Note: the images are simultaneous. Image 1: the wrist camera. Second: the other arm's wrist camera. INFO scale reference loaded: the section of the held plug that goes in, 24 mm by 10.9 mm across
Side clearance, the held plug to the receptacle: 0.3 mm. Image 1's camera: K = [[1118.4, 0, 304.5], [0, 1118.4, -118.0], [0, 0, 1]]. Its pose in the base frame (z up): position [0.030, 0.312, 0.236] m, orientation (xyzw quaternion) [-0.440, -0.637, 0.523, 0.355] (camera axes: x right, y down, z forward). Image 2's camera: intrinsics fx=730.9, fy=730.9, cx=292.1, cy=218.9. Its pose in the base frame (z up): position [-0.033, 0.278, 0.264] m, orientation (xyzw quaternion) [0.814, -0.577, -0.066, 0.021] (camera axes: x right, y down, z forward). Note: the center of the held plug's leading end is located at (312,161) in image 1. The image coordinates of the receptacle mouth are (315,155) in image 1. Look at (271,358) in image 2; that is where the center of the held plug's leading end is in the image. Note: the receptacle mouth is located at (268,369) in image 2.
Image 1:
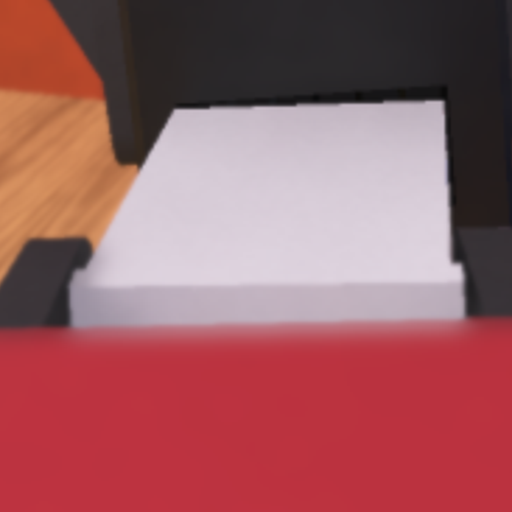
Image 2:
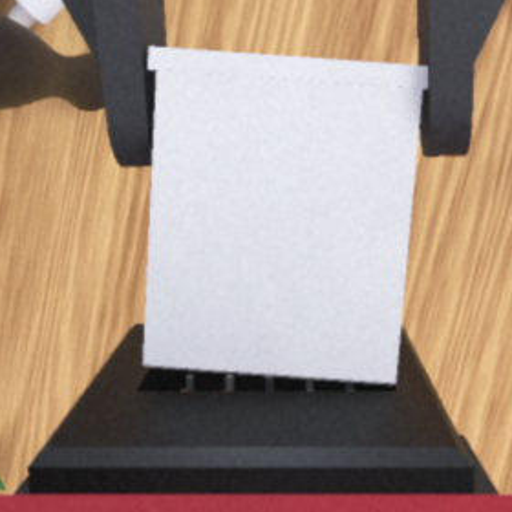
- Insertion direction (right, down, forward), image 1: [0.04, -0.16, 0.99]
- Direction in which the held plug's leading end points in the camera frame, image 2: [-0.07, 0.99, 0.12]
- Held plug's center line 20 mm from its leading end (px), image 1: (284,282)
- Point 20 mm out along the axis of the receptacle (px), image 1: (307,265)
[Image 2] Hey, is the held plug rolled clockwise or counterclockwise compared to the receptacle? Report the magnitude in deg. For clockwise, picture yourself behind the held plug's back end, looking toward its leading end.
Clockwise, 0.8 deg
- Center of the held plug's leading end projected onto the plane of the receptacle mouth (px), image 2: (271,369)
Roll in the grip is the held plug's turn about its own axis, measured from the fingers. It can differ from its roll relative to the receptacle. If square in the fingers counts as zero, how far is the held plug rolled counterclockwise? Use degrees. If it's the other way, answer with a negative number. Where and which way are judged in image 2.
3.1
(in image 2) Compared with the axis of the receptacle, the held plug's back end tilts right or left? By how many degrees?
Right, 4.1 deg
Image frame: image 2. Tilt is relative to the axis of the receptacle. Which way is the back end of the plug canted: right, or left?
It's canted right.
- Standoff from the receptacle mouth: 1 mm
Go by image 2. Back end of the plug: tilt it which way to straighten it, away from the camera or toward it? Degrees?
Toward the camera, 1.5°
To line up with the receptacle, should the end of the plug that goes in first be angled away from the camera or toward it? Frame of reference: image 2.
away
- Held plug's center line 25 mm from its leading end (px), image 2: (288,112)
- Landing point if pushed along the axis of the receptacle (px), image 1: (312,156)
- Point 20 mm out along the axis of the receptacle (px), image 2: (267,174)
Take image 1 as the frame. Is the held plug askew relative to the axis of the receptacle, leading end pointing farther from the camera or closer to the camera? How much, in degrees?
Closer, 2.3 deg
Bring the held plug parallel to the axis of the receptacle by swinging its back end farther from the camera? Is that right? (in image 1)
No
